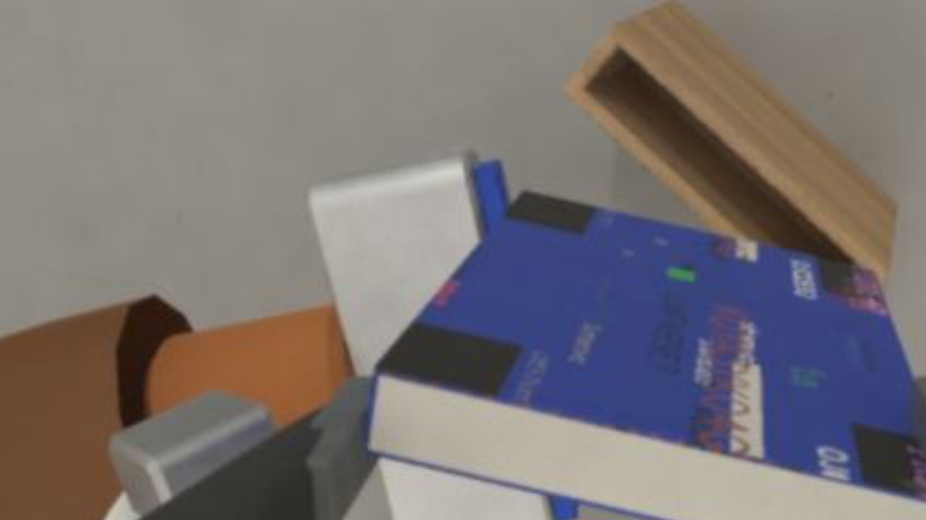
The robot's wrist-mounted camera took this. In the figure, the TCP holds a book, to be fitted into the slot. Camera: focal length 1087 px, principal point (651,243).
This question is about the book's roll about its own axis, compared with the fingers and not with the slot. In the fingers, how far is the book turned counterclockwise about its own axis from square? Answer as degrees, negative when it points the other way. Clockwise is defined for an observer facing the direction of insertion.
-12
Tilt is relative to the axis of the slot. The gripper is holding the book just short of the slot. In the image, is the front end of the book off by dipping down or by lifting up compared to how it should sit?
down
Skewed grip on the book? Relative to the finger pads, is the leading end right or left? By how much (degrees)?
right, 5°
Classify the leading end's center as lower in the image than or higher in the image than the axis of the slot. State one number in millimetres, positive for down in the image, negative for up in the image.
+10.7
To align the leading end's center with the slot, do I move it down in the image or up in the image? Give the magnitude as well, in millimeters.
up, 10.7 mm
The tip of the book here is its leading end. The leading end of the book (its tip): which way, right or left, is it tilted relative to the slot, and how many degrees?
Left, 9°
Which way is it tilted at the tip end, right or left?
left
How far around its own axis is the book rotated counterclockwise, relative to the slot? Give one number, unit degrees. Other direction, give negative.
+29
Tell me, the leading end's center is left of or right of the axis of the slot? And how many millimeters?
left, 1.8 mm
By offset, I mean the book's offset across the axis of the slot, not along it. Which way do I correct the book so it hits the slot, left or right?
right
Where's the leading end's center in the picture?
(691,256)
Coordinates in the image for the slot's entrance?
(723,180)
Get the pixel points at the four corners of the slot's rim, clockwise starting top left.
(618,46), (865,272), (824,311), (582,90)
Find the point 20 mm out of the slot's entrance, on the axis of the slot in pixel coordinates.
(707,202)
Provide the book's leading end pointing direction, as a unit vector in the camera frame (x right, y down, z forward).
[0.08, -0.28, 0.96]
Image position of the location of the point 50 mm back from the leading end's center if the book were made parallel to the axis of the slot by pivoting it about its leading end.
(633,343)
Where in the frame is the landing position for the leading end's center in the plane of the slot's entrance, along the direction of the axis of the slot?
(714,222)
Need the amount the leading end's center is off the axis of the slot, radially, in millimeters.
10.8 mm
